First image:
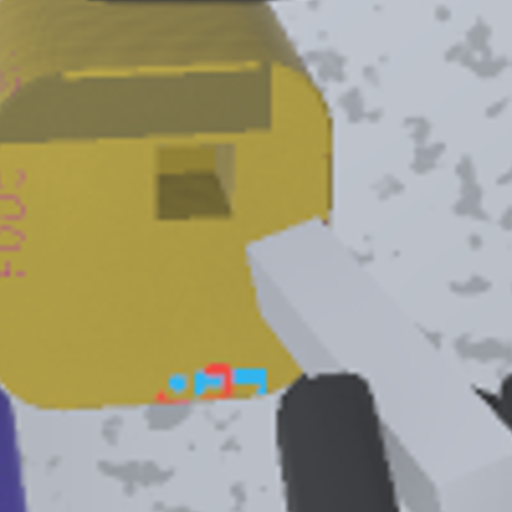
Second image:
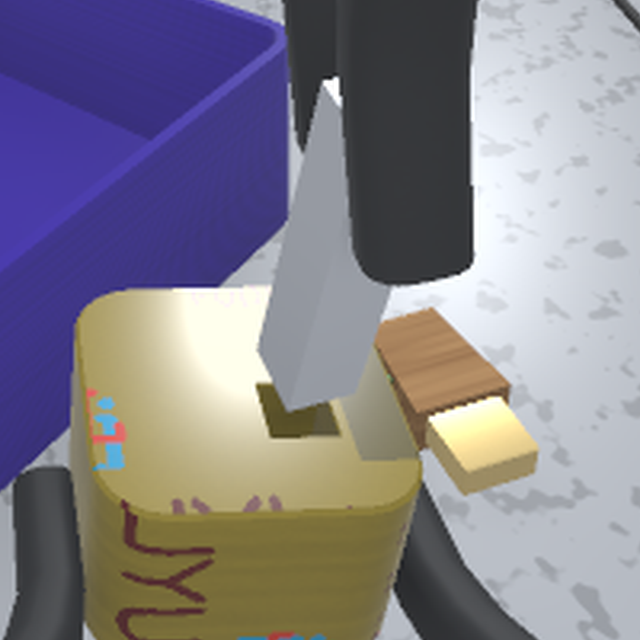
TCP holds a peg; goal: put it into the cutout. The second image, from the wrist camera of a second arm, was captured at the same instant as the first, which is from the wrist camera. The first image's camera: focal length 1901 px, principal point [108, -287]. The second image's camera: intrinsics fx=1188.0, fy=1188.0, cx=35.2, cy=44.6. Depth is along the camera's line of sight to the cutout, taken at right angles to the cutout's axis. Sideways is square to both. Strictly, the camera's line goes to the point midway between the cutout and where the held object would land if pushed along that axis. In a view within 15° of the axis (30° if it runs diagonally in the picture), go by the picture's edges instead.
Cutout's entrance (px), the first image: [196, 183]
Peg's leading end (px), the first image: [289, 265]
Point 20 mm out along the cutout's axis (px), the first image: [234, 284]
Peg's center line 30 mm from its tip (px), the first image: [440, 449]
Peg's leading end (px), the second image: [305, 371]
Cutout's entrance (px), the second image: [297, 409]
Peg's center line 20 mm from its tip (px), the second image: [342, 244]
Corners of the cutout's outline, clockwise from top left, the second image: [256, 384], [322, 382], [340, 435], [271, 437]
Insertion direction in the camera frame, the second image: [-0.02, 0.86, 0.51]
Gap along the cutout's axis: 13 mm
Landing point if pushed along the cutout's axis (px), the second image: [289, 457]
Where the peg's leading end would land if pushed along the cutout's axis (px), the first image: [261, 203]
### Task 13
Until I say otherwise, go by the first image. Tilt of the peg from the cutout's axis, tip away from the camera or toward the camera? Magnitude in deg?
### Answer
Toward, 4°
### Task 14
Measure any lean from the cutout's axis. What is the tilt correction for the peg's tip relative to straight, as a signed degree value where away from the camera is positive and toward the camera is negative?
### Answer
+4°
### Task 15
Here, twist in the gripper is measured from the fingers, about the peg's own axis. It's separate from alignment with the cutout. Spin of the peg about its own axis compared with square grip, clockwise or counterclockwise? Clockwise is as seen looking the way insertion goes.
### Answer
Counterclockwise
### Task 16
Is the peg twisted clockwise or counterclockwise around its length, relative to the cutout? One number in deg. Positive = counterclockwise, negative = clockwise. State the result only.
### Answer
14
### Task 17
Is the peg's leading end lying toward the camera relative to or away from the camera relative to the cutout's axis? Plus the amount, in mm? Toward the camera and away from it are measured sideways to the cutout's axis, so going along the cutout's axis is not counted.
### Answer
Away, 5 mm
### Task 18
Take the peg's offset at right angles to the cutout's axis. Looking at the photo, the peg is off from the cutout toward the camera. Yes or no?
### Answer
No
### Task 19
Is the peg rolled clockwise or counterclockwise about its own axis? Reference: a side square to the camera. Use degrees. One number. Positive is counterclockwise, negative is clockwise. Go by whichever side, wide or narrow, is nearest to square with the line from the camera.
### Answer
-23
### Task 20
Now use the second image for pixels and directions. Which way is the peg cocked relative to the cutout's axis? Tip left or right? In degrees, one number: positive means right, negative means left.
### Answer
-3
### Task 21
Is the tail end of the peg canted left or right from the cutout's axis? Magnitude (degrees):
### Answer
Right, 3°
